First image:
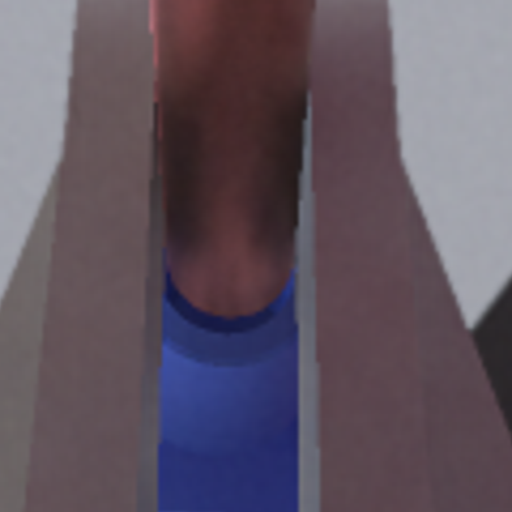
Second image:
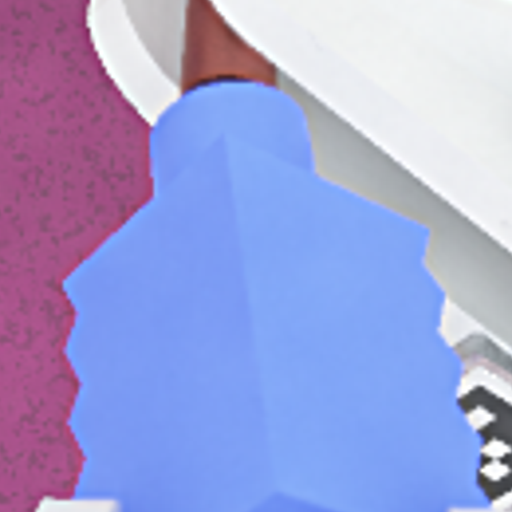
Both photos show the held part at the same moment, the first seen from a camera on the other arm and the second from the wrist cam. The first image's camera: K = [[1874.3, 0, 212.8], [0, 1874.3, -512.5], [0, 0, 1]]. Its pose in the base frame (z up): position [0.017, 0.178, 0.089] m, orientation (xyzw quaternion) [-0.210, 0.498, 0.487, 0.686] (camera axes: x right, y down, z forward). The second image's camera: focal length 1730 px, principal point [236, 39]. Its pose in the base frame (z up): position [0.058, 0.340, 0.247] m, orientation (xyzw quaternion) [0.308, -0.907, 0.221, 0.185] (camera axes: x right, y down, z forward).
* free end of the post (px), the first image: [230, 249]
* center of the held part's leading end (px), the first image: [226, 266]
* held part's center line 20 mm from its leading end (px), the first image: [212, 427]
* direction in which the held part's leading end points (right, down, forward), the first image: [0.04, -0.78, -0.63]
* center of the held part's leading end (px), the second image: [228, 135]
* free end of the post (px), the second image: [227, 112]
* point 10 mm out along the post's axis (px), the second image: [222, 212]
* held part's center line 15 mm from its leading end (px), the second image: [252, 303]
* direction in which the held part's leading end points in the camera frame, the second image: [-0.11, -0.69, 0.71]
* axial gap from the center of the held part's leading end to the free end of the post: 2.5 mm
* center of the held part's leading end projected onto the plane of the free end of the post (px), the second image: [229, 111]
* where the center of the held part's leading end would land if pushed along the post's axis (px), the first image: [226, 249]

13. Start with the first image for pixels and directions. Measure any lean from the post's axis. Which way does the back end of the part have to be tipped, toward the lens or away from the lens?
Away from the lens

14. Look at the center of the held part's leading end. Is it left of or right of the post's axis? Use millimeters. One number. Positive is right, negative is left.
-0.2

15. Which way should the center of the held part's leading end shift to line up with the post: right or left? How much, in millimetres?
0.2 mm right

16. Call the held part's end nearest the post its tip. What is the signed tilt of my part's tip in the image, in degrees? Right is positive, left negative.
2.4°

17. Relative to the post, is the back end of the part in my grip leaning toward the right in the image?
No

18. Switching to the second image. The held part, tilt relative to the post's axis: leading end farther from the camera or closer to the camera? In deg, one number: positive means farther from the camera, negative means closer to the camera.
-3.5
